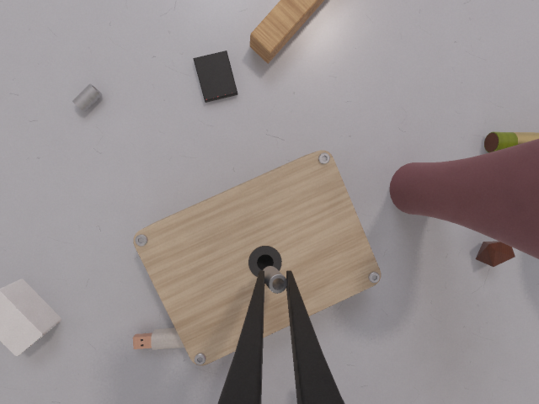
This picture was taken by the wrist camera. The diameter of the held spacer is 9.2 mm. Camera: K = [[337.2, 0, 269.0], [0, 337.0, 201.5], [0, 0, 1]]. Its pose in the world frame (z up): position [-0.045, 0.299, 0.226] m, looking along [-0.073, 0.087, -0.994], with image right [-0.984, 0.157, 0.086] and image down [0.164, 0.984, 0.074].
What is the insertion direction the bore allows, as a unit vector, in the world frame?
[0.00, 0.00, -1.00]
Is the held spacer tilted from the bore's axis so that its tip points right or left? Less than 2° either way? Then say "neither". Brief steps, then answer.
Tip at [269, 274]
10 mm back along its center line: [275, 280]
If it were straight, that would be at [271, 280]
The difference has a component of 3.5 px right
At about 2.09 px/mm, that's 3.5 / 2.09 = 1.7 mm
Its back end leans asin(1.7 / 10) = 10° that way, so its tip points left
Final answer: left
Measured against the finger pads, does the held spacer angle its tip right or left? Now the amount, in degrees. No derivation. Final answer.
15° left
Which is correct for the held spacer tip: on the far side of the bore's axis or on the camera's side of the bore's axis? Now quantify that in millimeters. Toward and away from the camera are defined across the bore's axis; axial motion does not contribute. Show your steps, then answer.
Tip at [269, 274], bore at [265, 262]
Gap along the axis ≈ 23.6 mm
Pushed straight in, it lands at [266, 263]
Its miss has a component of 0.8 px away from the camera
Scale that way ≈ 1.69 px/mm
Offset = 0.8 / 1.69 = 0.5 mm
Final answer: 0.5 mm to the far side
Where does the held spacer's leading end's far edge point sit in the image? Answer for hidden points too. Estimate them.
[272, 283]
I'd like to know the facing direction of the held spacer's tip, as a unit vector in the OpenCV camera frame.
[-0.26, -0.08, 0.96]
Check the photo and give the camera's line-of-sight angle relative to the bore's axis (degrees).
15
